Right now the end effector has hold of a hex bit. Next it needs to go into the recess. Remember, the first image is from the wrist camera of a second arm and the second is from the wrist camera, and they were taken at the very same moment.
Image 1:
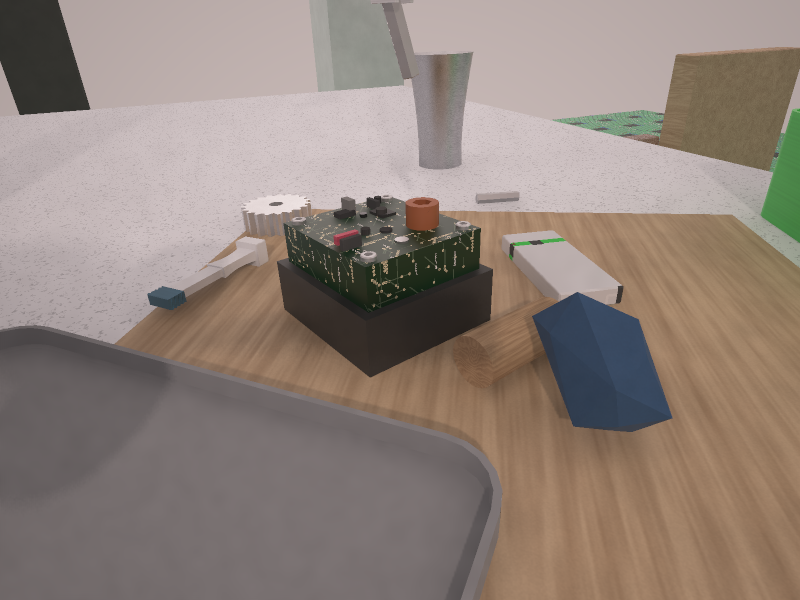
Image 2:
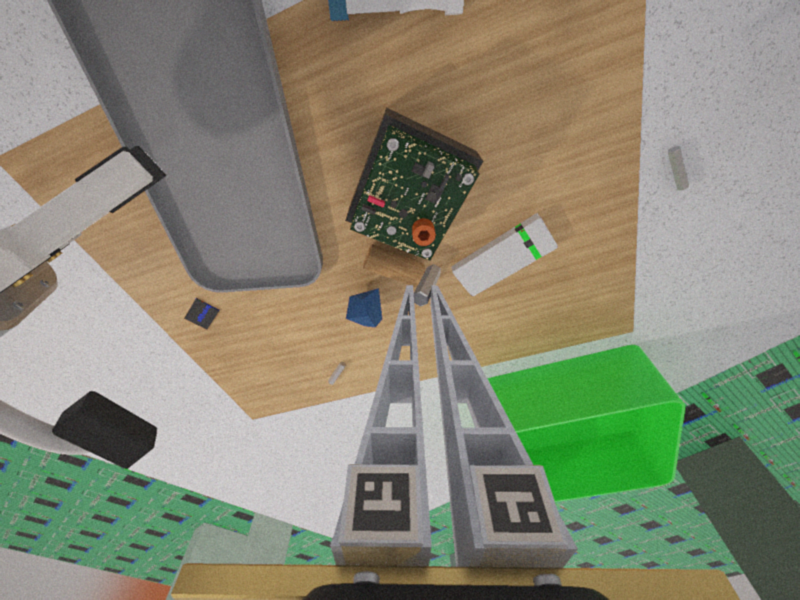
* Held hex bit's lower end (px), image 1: x=410, y=76
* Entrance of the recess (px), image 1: x=422, y=202
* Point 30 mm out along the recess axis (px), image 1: x=420, y=132
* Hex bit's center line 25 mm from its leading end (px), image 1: x=392, y=9
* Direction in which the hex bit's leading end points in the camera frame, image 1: [0.28, 0.75, 0.59]
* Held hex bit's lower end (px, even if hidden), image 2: x=434, y=270
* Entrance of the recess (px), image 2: x=424, y=235
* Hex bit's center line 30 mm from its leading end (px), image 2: x=421, y=295
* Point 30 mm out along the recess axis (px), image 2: x=426, y=258
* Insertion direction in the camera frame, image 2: [0.01, -0.59, 0.81]
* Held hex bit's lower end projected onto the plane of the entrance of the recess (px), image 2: x=427, y=228
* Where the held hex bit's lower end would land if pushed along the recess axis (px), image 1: x=413, y=199
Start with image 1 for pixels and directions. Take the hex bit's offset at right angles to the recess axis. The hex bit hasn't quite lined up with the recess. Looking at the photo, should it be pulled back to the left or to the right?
It should be pulled back to the right.
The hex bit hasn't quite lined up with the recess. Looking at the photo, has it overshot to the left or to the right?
It has overshot to the left.
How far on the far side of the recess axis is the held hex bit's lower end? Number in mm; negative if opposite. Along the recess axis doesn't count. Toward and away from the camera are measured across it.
4.3
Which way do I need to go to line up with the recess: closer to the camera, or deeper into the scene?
Closer to the camera.
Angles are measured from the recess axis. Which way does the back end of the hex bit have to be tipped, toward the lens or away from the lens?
Away from the lens
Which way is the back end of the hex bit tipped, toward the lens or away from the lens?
Toward the lens
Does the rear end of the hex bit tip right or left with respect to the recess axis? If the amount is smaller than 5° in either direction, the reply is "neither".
Left
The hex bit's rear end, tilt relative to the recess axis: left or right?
Left
